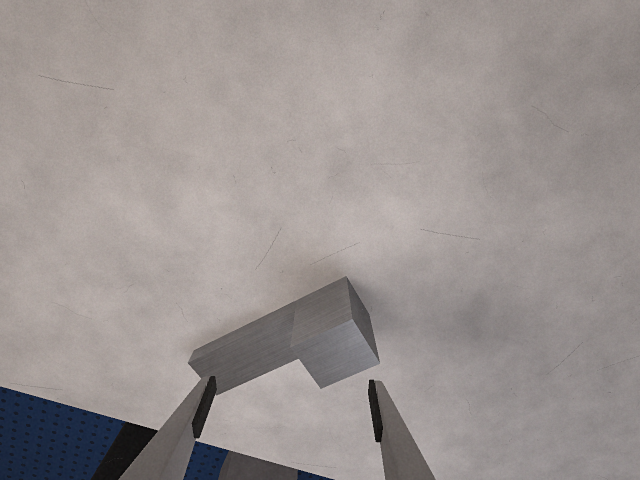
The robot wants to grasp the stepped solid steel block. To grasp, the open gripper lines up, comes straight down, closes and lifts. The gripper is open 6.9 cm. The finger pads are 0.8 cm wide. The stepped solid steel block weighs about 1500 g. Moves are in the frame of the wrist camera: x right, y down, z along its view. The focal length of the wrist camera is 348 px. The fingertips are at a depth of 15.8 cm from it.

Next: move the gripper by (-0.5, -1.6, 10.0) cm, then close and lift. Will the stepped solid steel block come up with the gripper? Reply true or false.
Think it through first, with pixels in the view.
Open fingertips: (249, 305) and (342, 307)
Their height above the table: 3.0 cm
Way in: a finger hits the stepped solid steel block at (348, 327).
Answer: false

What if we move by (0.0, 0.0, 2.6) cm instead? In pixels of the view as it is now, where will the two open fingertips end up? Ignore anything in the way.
(231, 362) and (361, 365)

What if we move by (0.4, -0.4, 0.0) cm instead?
(225, 372) and (377, 376)
